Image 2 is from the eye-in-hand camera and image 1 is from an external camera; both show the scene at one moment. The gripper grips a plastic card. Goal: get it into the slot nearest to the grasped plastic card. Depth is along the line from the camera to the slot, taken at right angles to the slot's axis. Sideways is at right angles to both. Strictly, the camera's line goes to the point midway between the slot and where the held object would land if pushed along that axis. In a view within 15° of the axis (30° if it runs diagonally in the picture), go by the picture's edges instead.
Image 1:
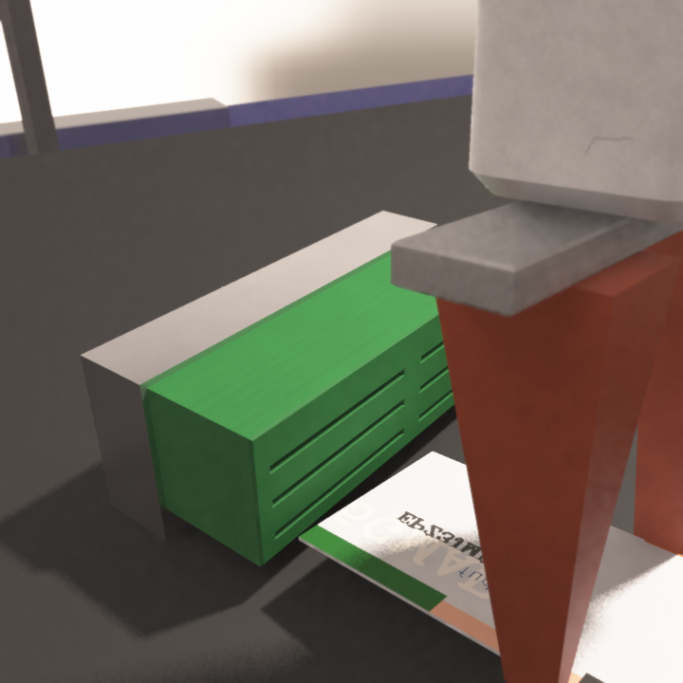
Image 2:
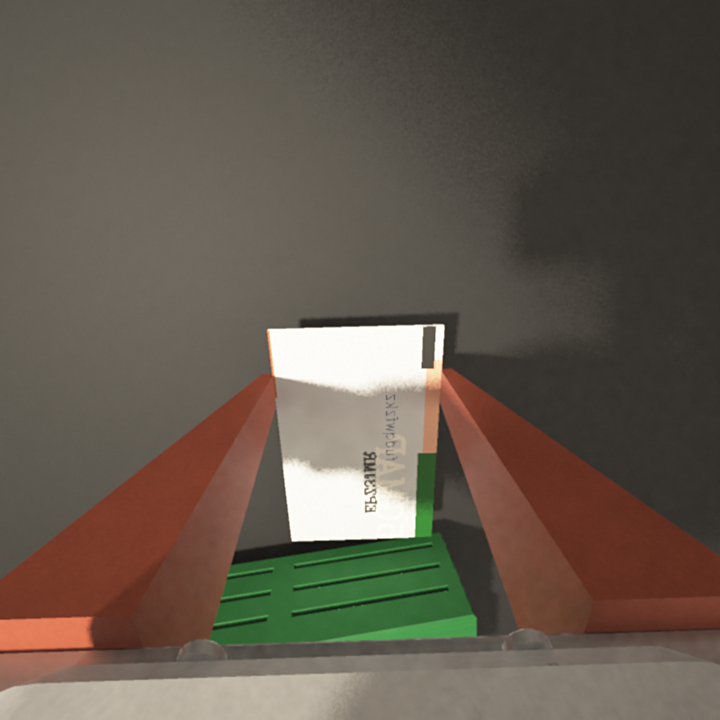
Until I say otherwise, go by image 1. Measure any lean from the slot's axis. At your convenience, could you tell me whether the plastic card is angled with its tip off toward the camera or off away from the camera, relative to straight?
Away

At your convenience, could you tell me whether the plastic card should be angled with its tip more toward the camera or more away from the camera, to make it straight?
Toward

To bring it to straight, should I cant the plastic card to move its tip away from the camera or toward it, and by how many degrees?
Tip toward the camera, 5.3°

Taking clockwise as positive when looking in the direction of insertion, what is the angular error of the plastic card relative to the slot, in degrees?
5.5°
